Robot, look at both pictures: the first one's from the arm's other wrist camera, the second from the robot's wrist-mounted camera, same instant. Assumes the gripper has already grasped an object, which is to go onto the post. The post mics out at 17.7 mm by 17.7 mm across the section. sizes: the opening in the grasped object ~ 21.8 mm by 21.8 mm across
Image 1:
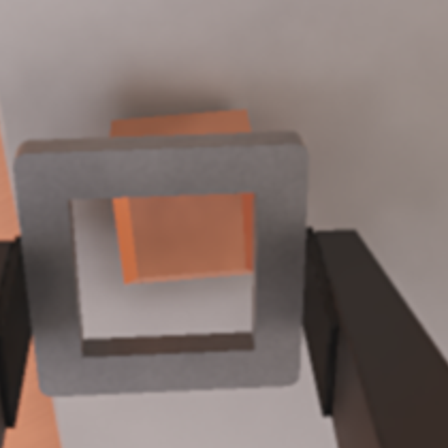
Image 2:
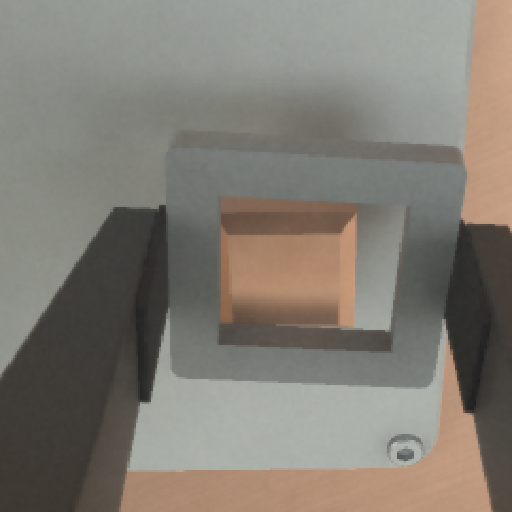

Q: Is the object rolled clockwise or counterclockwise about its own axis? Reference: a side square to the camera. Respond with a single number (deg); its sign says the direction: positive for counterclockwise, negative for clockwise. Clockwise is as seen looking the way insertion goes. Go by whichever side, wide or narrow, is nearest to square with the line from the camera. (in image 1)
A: -1
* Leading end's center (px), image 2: (310, 257)

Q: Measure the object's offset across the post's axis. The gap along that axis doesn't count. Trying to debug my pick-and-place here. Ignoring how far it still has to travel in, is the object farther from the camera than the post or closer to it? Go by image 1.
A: Farther

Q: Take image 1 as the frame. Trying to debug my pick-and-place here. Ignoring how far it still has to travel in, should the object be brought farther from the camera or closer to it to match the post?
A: Closer
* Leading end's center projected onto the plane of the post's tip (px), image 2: (310, 253)

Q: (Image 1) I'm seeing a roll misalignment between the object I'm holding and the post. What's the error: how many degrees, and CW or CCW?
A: 3° CW

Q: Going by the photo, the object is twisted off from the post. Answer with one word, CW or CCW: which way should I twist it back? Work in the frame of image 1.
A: CCW
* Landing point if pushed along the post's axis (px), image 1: (165, 257)
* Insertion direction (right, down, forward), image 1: [-0.04, -0.53, 0.85]
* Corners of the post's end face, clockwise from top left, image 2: (227, 234), (340, 234), (339, 324), (232, 325)

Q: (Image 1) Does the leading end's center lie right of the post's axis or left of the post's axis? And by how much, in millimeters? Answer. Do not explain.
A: 2.9 mm left

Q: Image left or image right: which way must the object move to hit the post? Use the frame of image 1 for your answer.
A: Image right
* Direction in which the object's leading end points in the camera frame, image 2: [-0.02, -0.58, 0.82]
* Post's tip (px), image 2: (285, 280)
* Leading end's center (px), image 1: (165, 261)
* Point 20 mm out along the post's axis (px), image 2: (282, 383)
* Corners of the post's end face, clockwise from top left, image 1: (125, 181), (240, 171), (245, 269), (137, 278)

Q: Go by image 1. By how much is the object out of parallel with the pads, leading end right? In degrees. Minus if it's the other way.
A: -1
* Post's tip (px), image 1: (187, 226)
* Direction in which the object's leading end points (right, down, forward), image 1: [-0.06, -0.49, 0.87]

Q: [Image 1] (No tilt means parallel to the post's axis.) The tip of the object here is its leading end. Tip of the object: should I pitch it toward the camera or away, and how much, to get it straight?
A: Toward, 2°

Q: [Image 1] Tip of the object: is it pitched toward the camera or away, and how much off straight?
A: Away, 2°
